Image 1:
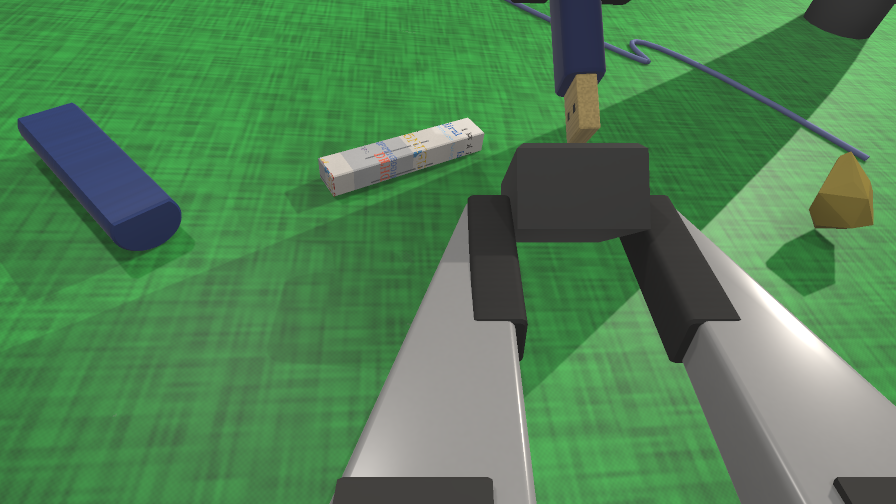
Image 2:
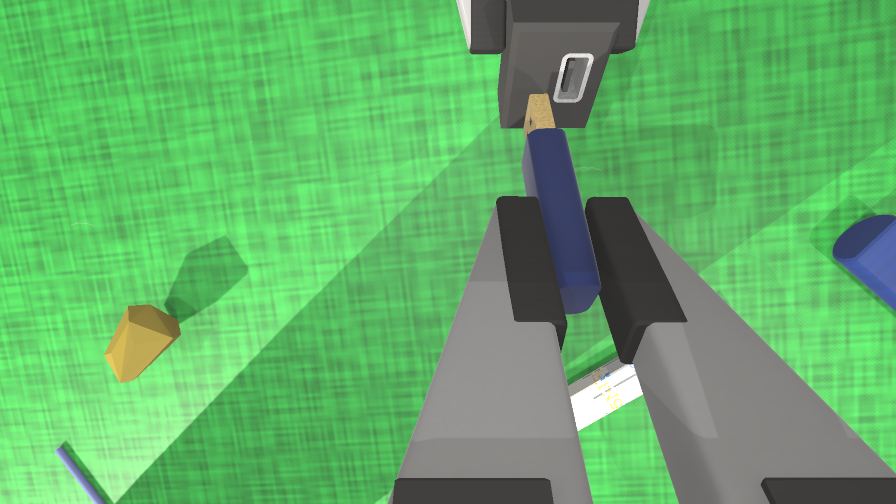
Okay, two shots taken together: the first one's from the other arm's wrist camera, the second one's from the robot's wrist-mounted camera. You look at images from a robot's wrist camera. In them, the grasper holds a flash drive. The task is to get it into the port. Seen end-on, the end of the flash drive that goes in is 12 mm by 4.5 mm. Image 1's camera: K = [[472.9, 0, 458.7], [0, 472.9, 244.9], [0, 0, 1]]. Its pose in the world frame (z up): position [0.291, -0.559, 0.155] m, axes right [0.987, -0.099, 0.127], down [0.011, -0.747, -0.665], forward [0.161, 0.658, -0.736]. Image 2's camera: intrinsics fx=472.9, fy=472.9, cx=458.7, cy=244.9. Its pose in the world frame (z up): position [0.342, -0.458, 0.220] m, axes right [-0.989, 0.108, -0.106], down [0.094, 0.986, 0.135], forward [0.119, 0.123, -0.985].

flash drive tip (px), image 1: (582, 137)
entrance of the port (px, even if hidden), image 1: (545, 160)
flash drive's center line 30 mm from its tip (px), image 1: (574, 8)
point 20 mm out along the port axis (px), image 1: (544, 69)
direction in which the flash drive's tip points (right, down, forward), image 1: [0.04, 1.00, -0.08]
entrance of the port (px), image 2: (572, 79)
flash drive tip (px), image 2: (535, 111)
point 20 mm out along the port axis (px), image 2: (585, 139)
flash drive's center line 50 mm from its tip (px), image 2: (571, 296)
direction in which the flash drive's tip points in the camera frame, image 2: [-0.06, -0.86, 0.50]
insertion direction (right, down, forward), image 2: [-0.02, -0.86, 0.51]
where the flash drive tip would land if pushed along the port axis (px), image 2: (532, 93)
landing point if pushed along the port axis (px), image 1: (583, 165)

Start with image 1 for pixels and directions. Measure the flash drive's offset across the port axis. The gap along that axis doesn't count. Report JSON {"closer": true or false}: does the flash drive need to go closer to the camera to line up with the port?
{"closer": true}

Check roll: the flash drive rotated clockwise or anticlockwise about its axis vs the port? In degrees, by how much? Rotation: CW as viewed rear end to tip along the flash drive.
0°

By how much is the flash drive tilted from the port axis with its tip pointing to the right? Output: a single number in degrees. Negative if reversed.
3

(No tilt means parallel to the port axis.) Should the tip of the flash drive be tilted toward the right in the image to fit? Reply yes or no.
no

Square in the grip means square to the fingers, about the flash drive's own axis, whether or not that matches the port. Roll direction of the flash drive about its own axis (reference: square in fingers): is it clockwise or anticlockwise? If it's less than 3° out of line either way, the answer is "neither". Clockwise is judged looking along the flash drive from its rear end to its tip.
neither
